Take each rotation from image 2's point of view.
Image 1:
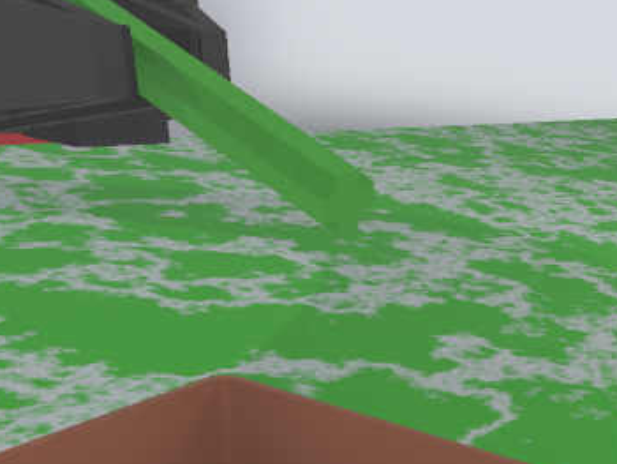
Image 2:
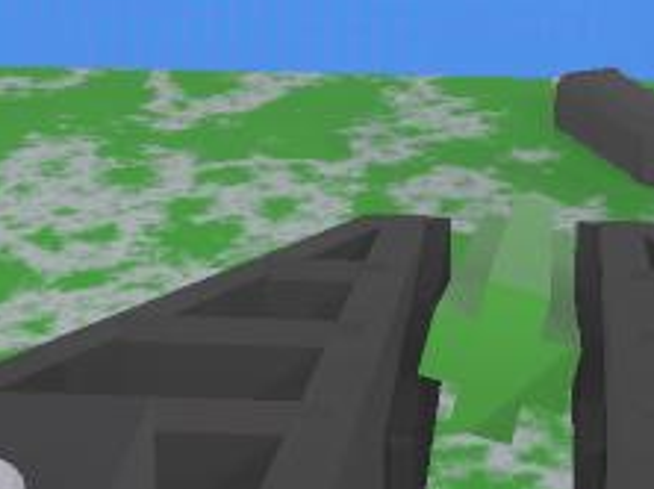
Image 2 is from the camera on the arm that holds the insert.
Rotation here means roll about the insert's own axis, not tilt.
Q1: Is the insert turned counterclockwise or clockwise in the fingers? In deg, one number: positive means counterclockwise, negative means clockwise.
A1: -13

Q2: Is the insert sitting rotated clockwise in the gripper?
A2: yes
